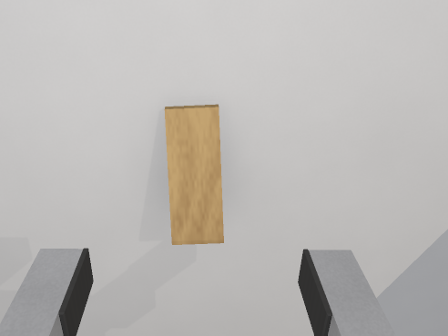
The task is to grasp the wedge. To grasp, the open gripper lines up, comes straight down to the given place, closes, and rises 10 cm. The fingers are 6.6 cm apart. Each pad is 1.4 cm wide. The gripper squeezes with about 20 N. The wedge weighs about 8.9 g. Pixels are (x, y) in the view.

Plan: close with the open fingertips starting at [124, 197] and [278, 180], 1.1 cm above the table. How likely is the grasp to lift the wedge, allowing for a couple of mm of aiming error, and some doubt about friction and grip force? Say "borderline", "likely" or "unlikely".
likely
